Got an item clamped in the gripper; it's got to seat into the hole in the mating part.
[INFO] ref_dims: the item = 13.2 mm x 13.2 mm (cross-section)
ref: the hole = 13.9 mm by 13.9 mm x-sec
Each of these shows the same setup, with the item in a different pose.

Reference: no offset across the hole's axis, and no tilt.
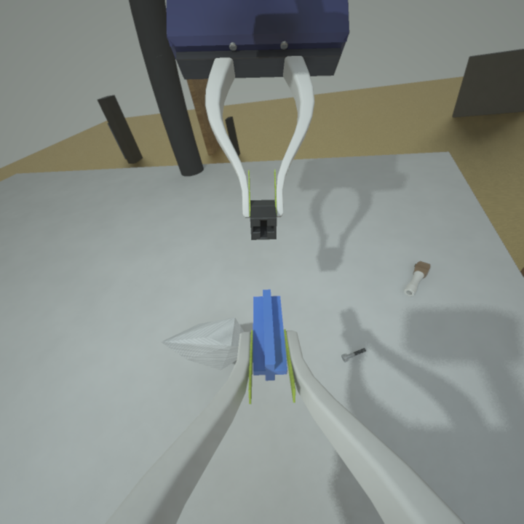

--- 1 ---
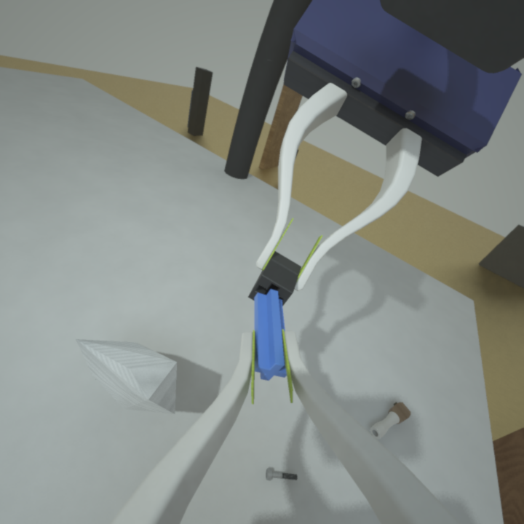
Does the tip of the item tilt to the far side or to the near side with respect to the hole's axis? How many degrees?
4° to the near side
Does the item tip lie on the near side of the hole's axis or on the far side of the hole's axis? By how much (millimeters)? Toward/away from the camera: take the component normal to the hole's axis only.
0.0 mm
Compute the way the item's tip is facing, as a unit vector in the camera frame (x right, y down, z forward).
[-0.02, -0.65, 0.76]

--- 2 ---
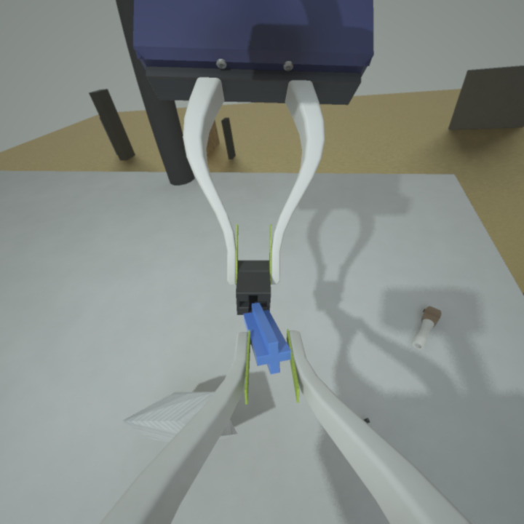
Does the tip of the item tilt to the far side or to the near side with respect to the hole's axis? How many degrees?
26° to the far side
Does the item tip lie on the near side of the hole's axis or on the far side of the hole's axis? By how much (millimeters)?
2.8 mm to the far side
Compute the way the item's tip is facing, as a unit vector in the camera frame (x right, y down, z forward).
[-0.20, -0.24, 0.95]

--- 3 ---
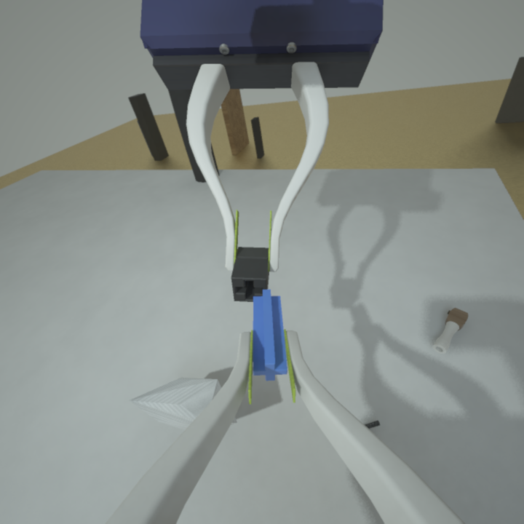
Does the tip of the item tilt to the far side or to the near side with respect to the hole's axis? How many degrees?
1° to the far side
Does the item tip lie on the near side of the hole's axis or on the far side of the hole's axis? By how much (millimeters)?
1.1 mm to the near side
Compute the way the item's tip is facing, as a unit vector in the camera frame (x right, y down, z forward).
[-0.02, -0.65, 0.76]

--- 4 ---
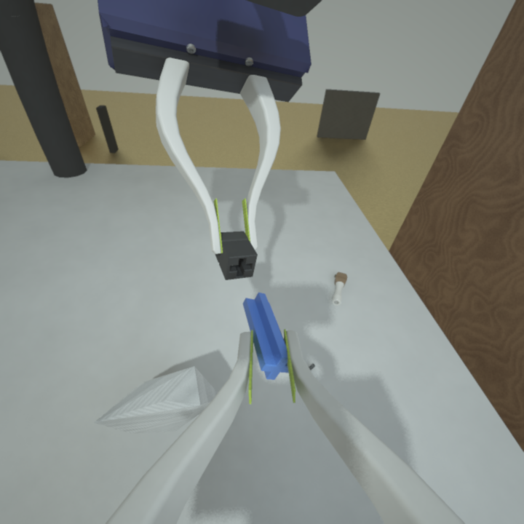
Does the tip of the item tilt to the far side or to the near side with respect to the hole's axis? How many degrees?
10° to the far side
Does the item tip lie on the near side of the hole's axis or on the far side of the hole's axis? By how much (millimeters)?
4.1 mm to the near side
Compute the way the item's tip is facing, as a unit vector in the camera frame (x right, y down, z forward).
[-0.24, -0.54, 0.80]

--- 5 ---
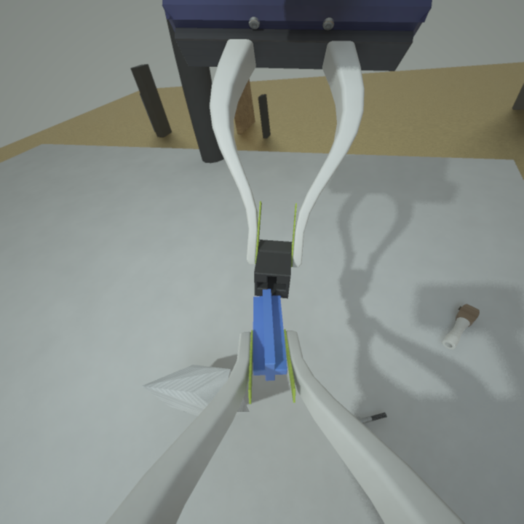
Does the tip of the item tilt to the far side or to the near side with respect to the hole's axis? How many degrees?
4° to the far side
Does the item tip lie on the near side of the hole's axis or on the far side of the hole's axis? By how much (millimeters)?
4.0 mm to the far side
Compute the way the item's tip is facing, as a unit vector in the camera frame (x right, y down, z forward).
[-0.02, -0.65, 0.76]

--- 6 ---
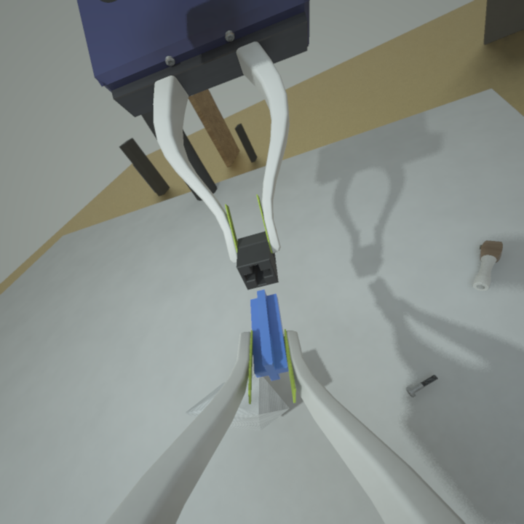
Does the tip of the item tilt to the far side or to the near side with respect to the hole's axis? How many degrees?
0°
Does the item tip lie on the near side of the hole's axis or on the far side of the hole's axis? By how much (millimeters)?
4.2 mm to the far side
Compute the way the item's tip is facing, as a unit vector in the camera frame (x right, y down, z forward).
[-0.07, -0.64, 0.76]

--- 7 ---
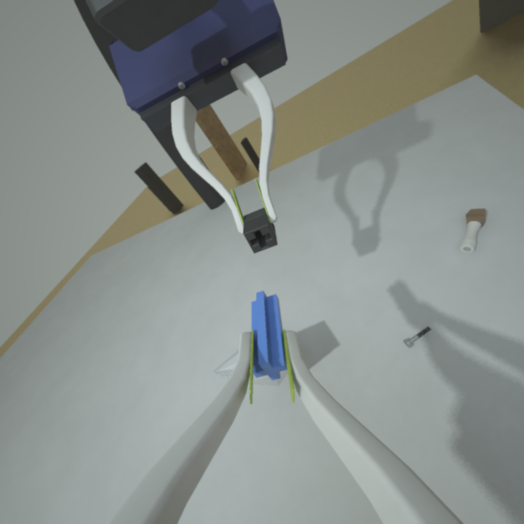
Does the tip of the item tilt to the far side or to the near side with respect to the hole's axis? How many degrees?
0°
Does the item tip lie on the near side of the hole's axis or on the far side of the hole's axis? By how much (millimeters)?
0.3 mm to the near side
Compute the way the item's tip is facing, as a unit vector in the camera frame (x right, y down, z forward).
[-0.04, -0.61, 0.79]
